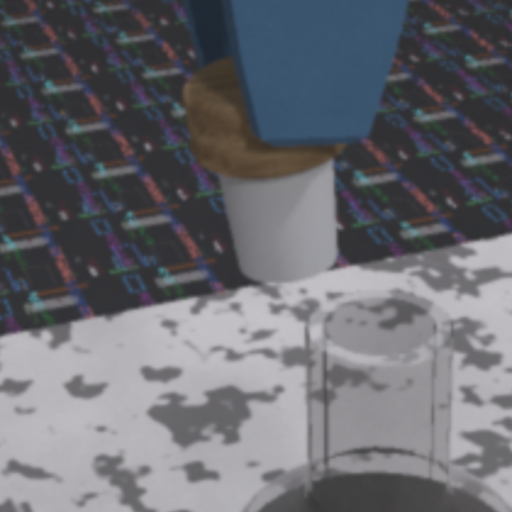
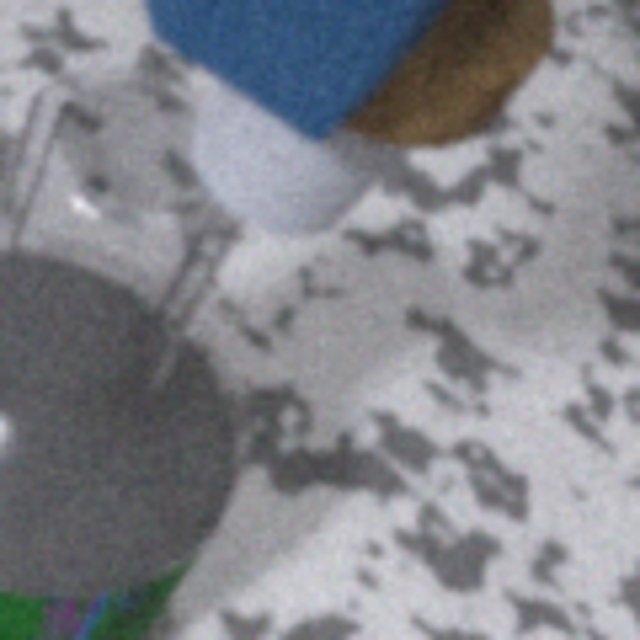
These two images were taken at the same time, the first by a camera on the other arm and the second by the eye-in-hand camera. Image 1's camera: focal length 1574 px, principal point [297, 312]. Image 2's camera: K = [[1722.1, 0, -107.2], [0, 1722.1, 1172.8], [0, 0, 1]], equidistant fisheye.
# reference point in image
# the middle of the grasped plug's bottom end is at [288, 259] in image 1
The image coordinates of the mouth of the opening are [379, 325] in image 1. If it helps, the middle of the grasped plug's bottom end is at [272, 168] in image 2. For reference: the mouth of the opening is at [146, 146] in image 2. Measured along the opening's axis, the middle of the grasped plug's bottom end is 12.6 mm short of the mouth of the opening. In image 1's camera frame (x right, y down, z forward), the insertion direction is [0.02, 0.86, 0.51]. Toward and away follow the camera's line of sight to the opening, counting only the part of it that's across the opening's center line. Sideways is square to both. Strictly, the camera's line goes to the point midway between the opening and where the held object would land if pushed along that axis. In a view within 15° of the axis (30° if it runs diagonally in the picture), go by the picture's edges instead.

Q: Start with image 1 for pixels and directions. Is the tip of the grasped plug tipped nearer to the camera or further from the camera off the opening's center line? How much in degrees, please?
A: nearer, 1 degree
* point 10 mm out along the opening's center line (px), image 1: [379, 272]
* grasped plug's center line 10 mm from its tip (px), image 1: [280, 203]
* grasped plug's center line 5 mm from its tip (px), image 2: [293, 138]
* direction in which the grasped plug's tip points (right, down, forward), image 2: [-0.20, 0.07, 0.98]
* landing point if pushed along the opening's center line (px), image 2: [228, 249]
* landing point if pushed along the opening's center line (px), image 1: [290, 326]
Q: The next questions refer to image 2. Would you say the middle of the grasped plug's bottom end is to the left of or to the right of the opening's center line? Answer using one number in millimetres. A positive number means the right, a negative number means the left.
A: +11.6
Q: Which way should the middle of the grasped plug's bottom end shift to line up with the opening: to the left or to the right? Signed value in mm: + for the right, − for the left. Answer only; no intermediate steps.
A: -11.6
